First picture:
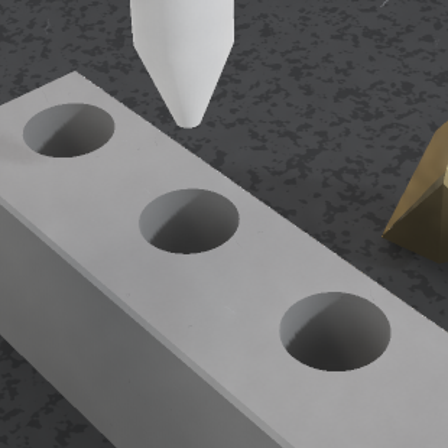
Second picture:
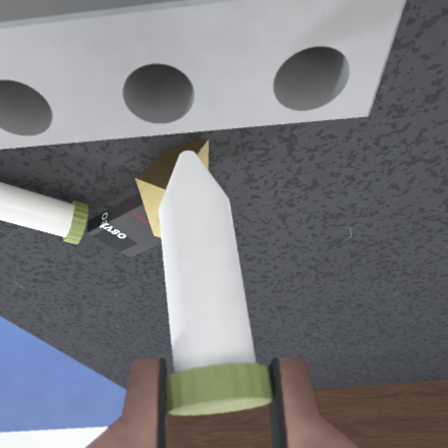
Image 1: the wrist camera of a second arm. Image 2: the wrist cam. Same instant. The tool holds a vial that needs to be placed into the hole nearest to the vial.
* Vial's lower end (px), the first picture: [188, 122]
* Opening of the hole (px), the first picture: [189, 220]
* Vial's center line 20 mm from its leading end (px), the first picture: [183, 33]
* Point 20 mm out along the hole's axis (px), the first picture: [182, 145]
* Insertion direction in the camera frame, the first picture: [0.02, 0.69, 0.72]
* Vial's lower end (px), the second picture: [187, 156]
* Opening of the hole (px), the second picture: [158, 95]
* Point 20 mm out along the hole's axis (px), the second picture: [157, 144]
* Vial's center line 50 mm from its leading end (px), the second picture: [207, 310]
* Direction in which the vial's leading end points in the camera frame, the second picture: [-0.10, -0.93, 0.36]
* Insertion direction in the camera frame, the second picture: [0.00, -0.90, 0.44]
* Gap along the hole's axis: 18 mm
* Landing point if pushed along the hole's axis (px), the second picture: [187, 113]
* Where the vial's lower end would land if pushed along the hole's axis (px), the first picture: [193, 188]

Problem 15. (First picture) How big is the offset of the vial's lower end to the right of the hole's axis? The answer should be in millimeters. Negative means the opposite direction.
2

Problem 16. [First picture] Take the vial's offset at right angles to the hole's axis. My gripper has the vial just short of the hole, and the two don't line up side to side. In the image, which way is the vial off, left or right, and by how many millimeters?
Right, 2 mm

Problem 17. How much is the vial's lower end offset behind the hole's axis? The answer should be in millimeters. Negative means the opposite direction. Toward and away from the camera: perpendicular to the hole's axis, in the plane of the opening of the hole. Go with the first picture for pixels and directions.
11

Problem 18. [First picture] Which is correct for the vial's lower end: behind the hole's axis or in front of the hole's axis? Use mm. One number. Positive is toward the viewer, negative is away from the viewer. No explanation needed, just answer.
-11

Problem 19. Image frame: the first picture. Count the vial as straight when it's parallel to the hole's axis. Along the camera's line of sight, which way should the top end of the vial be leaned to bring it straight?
Toward the camera

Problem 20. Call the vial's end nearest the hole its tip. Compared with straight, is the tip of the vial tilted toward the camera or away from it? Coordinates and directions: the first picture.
The tip is tilted 7° toward the camera.
